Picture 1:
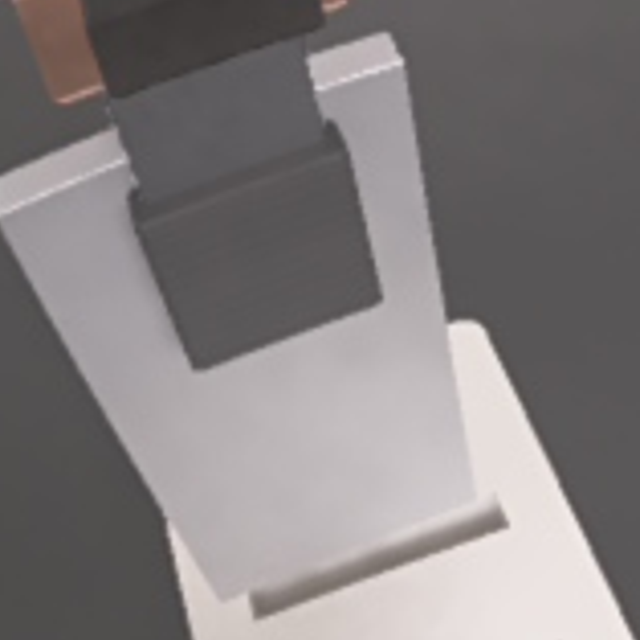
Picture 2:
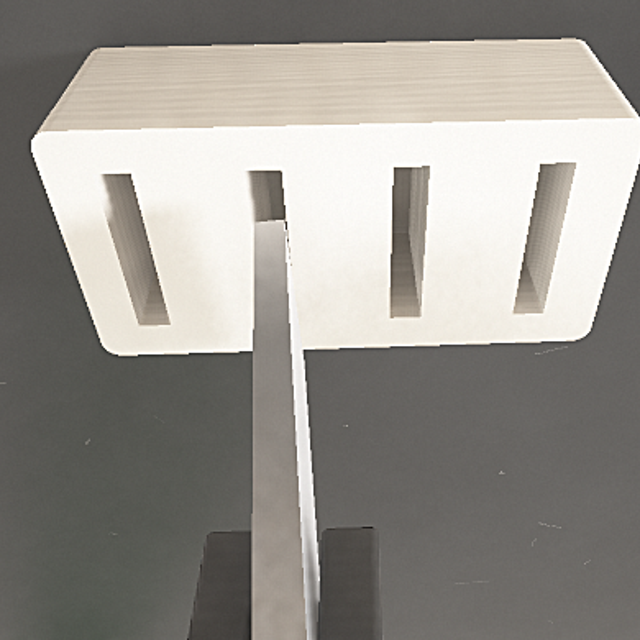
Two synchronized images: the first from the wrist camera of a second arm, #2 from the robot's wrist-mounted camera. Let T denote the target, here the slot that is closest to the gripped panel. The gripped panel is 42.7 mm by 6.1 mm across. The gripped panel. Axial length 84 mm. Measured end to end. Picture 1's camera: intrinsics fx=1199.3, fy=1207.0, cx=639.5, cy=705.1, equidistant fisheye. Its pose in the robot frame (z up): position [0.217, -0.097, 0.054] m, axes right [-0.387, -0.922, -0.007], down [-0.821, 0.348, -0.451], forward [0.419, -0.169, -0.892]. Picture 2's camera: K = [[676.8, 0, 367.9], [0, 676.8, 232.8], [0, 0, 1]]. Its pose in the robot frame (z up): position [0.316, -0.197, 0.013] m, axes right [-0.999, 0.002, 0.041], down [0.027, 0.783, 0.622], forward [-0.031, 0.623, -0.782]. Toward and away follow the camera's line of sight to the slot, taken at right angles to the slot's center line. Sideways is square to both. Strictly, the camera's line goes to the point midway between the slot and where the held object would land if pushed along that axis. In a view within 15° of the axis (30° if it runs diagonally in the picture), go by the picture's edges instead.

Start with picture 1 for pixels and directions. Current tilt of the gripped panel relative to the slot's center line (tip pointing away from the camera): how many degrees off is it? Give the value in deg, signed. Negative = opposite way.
5

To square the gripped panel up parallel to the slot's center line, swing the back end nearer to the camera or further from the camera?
further

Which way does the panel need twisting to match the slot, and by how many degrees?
Clockwise, 2°

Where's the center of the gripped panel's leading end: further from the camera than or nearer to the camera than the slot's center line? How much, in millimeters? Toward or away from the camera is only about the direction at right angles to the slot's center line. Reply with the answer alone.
2.2 mm nearer

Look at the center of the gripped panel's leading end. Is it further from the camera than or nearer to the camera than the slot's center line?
nearer
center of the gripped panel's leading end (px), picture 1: (343, 536)
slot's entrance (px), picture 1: (376, 555)
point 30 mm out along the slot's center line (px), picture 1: (336, 438)
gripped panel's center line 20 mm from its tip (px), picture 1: (315, 464)
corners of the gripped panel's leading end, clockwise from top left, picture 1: (211, 572), (464, 471), (478, 501), (221, 604)
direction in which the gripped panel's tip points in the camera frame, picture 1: [-0.02, 0.38, 0.93]
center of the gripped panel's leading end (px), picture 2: (281, 297)
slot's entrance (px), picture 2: (272, 252)
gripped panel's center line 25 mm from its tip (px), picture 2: (285, 389)
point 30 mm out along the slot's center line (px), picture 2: (261, 353)
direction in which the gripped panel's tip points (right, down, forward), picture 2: [-0.13, -0.62, 0.77]
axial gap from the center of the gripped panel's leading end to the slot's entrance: 10.7 mm
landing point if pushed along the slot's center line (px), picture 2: (284, 265)
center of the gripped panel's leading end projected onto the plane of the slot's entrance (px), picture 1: (357, 574)

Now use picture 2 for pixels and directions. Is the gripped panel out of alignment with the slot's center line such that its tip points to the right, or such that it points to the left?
left

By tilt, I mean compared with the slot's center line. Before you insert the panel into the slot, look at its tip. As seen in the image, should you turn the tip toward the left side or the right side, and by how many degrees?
The right side, 5 degrees
